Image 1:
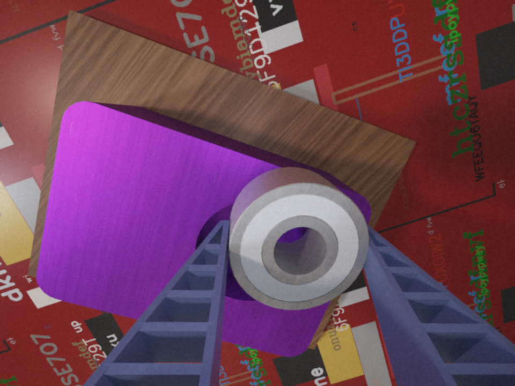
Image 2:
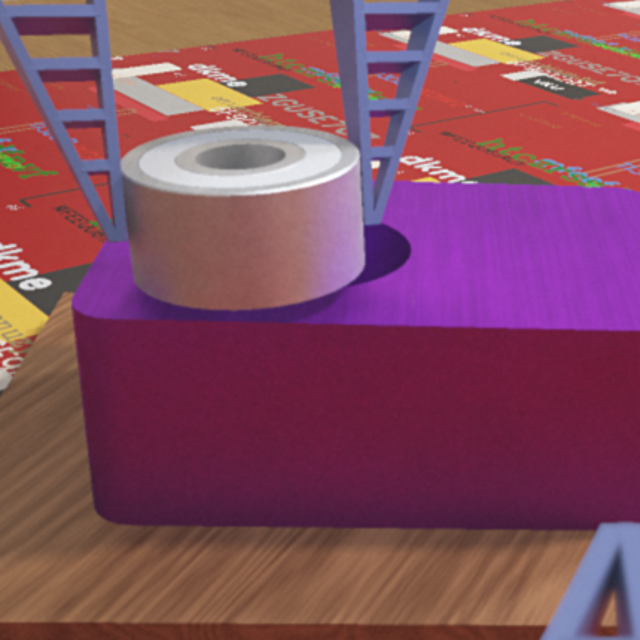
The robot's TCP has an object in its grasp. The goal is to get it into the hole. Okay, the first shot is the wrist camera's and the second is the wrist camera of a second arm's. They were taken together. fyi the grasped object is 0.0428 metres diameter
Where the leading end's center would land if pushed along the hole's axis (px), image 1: (286, 220)
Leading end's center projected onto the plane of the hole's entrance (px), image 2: (251, 280)
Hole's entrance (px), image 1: (250, 253)
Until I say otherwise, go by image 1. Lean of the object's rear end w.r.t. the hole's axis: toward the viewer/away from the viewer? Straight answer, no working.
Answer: Away
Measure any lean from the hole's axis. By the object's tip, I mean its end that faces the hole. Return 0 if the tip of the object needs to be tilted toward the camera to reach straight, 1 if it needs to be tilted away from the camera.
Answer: 1
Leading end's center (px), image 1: (287, 223)
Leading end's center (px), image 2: (250, 265)
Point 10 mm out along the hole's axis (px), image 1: (251, 267)
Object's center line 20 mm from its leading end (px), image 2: (241, 162)
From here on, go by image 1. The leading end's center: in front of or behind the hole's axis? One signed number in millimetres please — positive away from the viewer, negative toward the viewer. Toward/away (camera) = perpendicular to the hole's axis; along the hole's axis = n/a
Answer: -11.2
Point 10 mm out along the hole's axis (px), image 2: (302, 200)
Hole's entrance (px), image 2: (303, 247)
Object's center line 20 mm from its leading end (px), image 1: (299, 250)
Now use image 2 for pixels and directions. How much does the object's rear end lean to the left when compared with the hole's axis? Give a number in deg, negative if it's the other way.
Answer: 2
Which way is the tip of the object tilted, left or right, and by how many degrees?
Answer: Right, 2 degrees
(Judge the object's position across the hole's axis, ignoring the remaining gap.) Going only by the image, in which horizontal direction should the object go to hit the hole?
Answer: Rightward
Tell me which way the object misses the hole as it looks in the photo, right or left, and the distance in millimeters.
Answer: Left, 10.2 millimeters
